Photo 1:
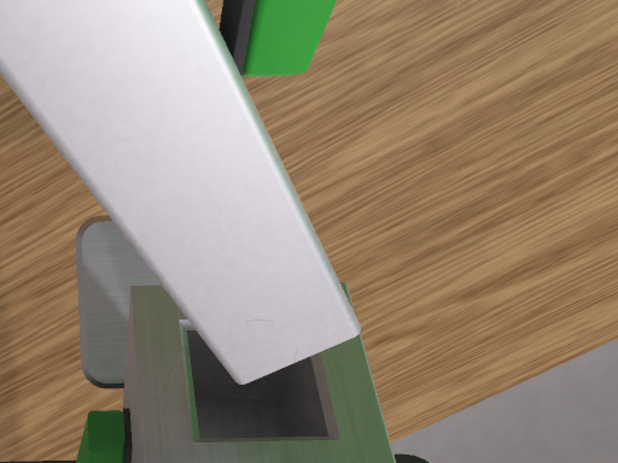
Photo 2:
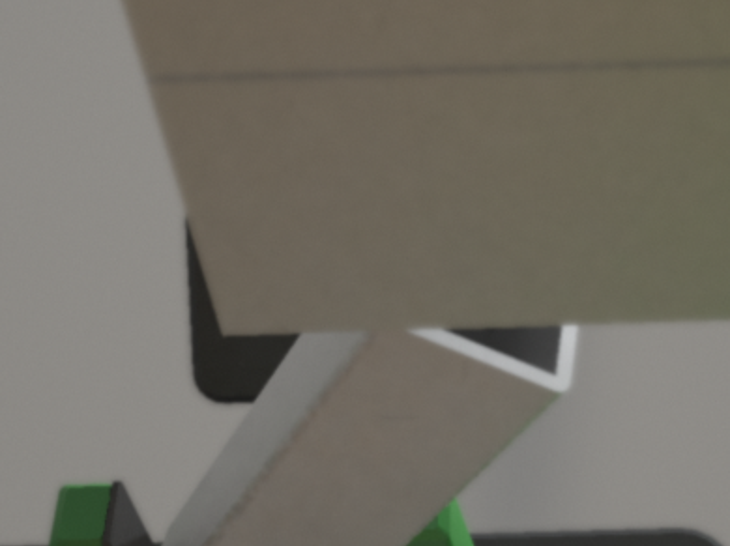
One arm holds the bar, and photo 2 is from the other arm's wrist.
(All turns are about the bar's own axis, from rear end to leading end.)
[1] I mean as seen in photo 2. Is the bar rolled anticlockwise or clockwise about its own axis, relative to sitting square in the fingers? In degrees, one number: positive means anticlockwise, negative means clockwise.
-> -10.6
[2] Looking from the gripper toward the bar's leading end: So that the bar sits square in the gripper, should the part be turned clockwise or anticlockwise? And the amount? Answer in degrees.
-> 10.6° clockwise
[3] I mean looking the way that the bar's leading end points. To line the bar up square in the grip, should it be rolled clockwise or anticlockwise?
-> Clockwise
